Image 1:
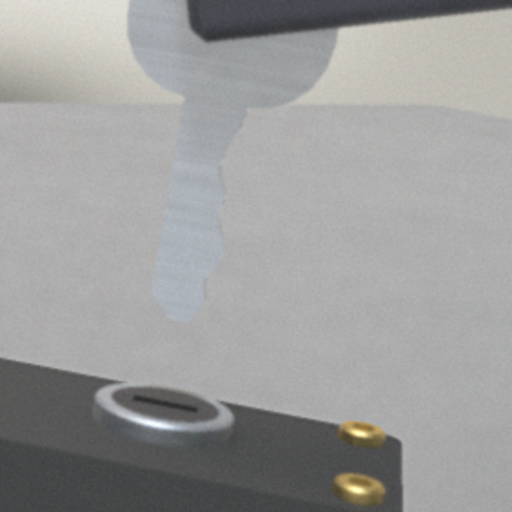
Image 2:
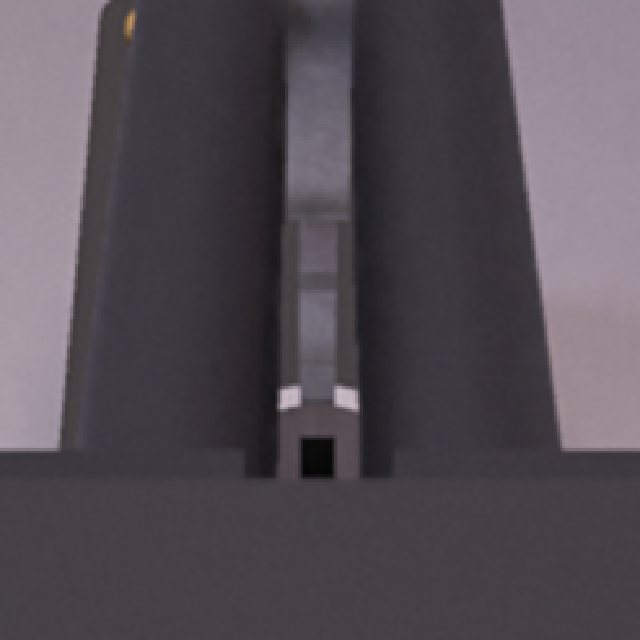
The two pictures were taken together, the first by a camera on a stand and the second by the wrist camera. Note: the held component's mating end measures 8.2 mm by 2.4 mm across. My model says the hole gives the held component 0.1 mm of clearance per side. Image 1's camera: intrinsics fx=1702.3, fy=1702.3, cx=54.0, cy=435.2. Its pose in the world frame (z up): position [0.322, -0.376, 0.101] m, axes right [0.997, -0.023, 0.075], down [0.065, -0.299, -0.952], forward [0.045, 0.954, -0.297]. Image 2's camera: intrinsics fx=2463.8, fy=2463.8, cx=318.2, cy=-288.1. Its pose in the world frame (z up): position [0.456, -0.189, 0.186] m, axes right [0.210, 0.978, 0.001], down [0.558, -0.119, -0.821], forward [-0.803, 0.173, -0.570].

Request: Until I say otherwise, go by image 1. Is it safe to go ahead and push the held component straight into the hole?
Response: Yes. It's lined up and straight, so push it straight in.
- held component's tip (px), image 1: (180, 318)
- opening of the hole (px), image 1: (165, 404)
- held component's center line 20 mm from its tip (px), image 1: (207, 163)
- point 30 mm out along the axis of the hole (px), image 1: (205, 175)
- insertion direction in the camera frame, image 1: [-0.15, 0.94, 0.31]
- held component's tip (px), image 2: (317, 390)
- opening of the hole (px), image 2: (317, 488)
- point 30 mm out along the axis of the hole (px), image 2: (317, 215)
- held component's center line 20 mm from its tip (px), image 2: (317, 199)
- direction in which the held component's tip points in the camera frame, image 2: [0.00, 0.78, 0.63]
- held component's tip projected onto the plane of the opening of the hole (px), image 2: (317, 487)
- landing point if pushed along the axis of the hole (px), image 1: (164, 404)
